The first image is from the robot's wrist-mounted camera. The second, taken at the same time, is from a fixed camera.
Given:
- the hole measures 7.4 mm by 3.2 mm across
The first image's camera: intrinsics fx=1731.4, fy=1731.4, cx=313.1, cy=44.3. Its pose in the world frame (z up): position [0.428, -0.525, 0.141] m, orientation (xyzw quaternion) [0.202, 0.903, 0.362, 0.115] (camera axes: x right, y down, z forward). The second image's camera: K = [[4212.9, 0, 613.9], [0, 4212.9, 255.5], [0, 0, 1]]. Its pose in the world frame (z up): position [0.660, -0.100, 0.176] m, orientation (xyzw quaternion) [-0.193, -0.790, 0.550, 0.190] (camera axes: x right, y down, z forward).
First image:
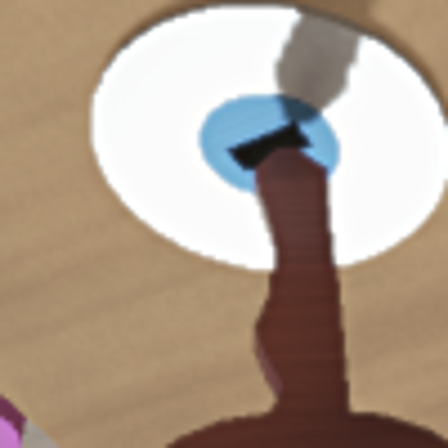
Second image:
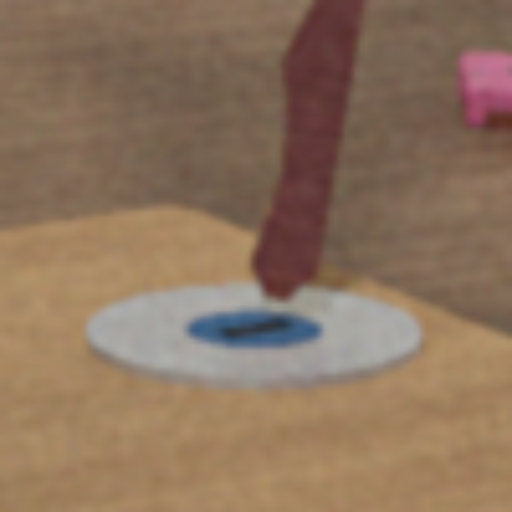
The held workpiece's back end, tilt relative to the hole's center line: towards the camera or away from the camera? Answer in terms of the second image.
Away
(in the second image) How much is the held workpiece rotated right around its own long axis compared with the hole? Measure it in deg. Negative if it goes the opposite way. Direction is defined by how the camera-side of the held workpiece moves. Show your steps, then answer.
Across its leading end, its midline runs from (264, 296) to (286, 300)
Matched to the hole, that would run from (266, 297) to (284, 298)
So it's rolled about 32° left
Final answer: -32
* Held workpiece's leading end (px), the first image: (287, 161)
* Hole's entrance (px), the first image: (269, 147)
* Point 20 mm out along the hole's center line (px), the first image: (236, 321)
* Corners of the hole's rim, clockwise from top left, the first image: (224, 149), (294, 120), (314, 145), (244, 172)
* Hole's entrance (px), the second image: (254, 329)
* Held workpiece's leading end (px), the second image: (275, 298)
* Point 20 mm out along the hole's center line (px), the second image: (257, 121)
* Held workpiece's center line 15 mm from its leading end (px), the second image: (302, 141)
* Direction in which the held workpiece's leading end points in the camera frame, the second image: [-0.18, 0.97, 0.14]
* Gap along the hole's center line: 2.8 mm
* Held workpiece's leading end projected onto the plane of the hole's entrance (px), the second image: (274, 326)
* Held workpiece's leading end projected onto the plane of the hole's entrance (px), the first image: (290, 139)
